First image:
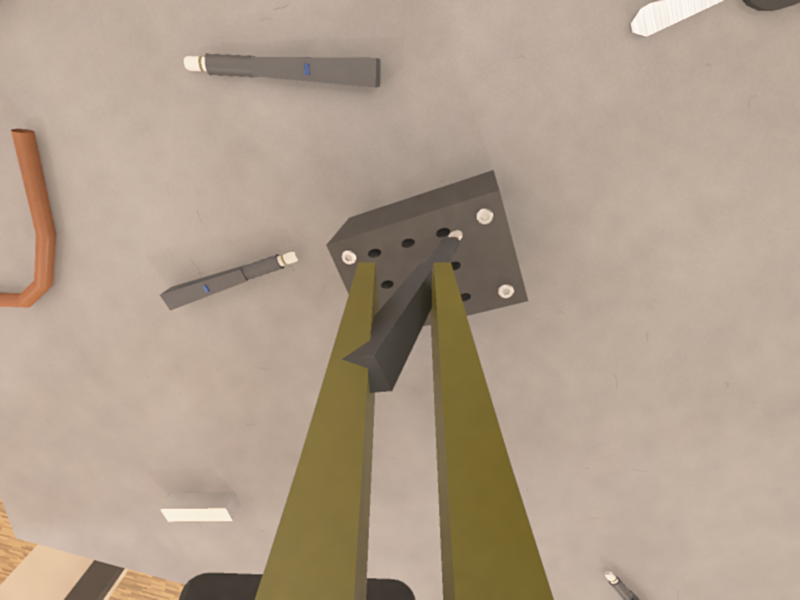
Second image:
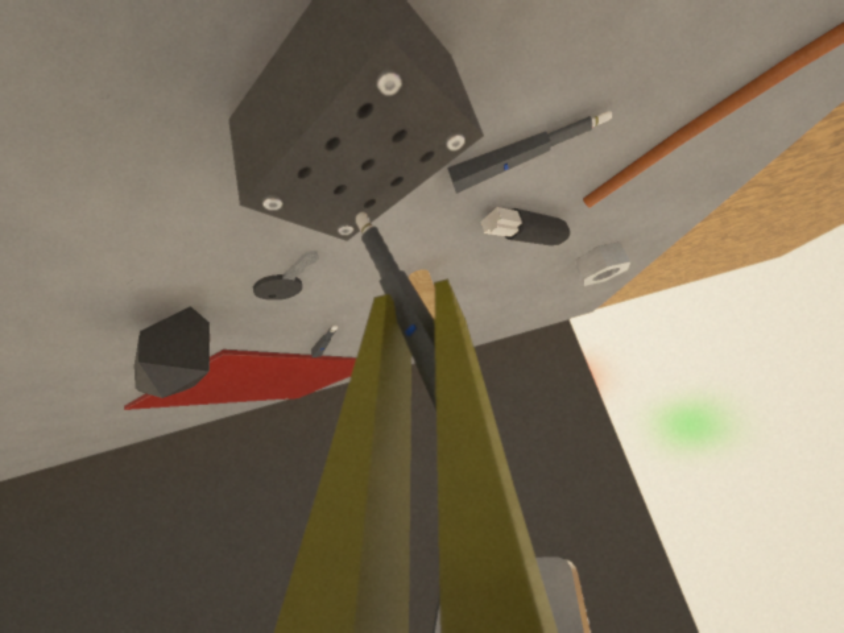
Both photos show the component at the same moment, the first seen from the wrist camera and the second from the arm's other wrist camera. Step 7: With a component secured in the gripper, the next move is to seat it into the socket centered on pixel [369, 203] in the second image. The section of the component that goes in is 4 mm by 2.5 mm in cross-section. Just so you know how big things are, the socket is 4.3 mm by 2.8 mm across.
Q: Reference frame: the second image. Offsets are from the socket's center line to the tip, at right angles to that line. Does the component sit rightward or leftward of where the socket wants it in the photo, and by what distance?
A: Leftward, 3.5 mm

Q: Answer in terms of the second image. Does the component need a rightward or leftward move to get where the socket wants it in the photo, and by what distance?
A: Rightward, 3.5 mm

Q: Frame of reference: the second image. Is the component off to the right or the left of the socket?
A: It's off to the left.

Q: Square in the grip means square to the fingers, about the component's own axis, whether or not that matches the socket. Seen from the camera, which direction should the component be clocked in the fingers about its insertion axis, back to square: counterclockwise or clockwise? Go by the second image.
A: clockwise

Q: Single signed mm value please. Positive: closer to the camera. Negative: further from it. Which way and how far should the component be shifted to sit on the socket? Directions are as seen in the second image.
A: 1.7

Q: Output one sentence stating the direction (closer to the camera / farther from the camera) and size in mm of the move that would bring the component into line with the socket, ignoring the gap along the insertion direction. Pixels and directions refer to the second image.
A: Move it 1.7 mm closer to the camera.

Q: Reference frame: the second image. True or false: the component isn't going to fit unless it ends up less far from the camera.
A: True

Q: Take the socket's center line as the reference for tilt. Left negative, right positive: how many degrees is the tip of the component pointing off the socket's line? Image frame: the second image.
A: -10.8°

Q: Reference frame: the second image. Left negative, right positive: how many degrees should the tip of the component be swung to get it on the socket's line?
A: 10.8°

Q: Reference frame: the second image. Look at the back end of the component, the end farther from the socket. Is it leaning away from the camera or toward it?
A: Toward it

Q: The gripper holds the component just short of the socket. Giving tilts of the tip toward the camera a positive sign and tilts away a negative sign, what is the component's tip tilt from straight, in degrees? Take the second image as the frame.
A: -8.7°
